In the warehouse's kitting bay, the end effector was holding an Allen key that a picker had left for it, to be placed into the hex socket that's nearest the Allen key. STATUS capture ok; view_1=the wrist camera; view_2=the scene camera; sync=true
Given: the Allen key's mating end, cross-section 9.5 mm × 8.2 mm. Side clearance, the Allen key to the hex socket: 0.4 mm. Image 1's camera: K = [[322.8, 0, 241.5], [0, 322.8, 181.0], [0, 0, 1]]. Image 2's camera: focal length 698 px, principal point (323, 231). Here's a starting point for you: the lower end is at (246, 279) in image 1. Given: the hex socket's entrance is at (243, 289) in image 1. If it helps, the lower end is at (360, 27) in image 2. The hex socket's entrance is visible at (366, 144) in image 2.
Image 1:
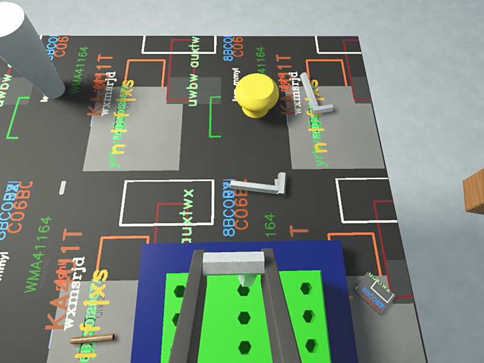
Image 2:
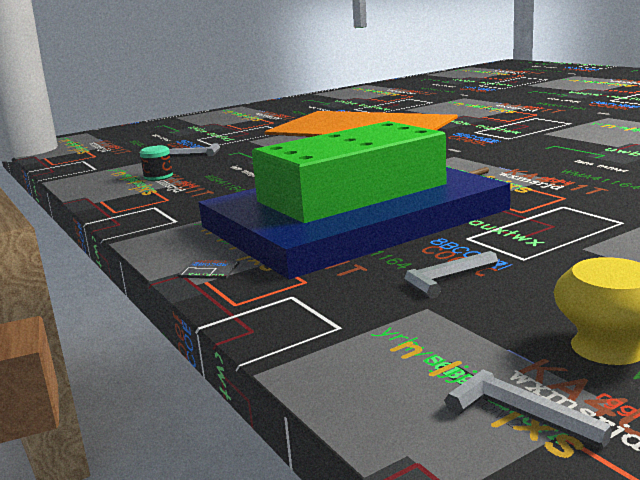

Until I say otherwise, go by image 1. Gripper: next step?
It's lined up and straight, so push it straight in.
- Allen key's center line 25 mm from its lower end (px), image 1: (248, 273)
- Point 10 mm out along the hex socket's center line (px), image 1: (244, 288)
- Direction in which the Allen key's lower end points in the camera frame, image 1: [-0.02, 0.39, 0.92]
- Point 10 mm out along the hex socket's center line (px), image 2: (365, 129)
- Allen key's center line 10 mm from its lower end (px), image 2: (359, 11)
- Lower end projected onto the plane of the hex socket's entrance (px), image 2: (366, 143)
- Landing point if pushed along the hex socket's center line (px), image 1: (243, 289)

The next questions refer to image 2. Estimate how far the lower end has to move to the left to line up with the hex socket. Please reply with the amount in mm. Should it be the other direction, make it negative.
0.2

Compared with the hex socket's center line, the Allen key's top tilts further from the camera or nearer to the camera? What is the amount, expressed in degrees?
0 deg
